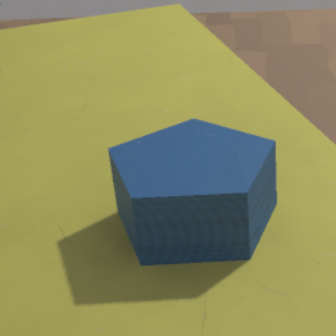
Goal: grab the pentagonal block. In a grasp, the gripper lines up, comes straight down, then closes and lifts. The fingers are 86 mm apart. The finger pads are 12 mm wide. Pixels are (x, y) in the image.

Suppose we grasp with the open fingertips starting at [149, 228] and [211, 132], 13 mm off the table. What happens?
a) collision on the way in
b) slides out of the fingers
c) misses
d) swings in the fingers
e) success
a
